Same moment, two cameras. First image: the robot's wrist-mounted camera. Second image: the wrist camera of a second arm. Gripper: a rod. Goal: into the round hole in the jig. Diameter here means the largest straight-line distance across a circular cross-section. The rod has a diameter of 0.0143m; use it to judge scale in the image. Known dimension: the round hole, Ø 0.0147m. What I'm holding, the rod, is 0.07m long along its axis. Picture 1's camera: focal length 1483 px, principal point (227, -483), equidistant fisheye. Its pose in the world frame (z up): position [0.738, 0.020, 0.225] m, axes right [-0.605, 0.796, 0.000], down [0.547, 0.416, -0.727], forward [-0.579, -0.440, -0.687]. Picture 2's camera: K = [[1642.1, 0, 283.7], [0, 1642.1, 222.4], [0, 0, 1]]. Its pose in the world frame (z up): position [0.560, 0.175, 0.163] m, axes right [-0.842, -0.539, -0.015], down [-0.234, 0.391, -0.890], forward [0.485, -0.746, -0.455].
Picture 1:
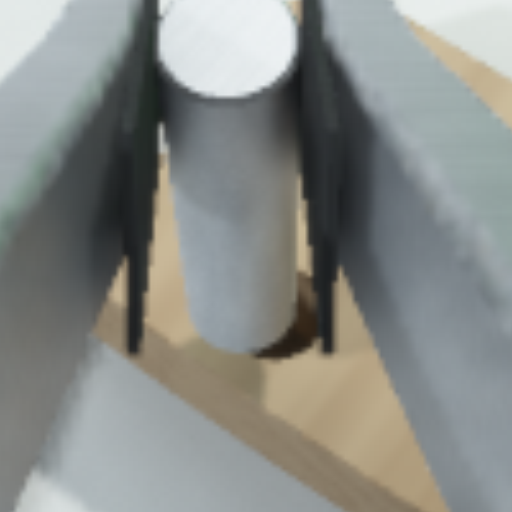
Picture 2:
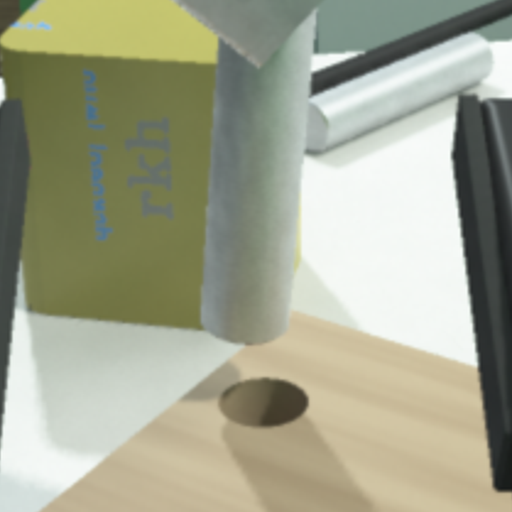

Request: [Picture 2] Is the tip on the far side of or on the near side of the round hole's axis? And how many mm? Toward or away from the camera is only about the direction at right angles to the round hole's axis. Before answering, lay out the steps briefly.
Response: Picture 2: tip at (244, 325), round hole at (263, 402)
Picture 1: tip at (241, 305), round hole at (274, 311)
Let g be the gap along the axis, d the offset away from picture 2's camera, and s the offset to the right in picture 2
s ≈ -2.8 mm
In picture 2 it looks 12.5 mm out along the axis: 0.84 g + 0.55 d = 12.5
In picture 1 it looks -4.5 mm across the axis (right is positive): -1.0 d - 0.06 s = -4.5
Solving: g = 11.8 mm, d = 4.7 mm
Final answer: 4.7 mm to the far side
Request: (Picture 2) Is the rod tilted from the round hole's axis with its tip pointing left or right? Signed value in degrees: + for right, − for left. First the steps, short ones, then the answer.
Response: Tip at (244, 325)
30 mm back along its center line: (257, 154)
If it were straight, that would be at (239, 156)
The difference has a component of 18.0 px right
At about 6.49 px/mm, that's 18.0 / 6.49 = 2.8 mm
Its tail end leans asin(2.8 / 30) = 5° that way, so its tip points left
Final answer: -5
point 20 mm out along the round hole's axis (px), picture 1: (279, 270)
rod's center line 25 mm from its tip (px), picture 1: (237, 231)
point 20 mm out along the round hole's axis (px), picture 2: (261, 295)
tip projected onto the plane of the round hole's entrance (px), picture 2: (246, 387)
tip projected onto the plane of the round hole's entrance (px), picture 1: (240, 328)
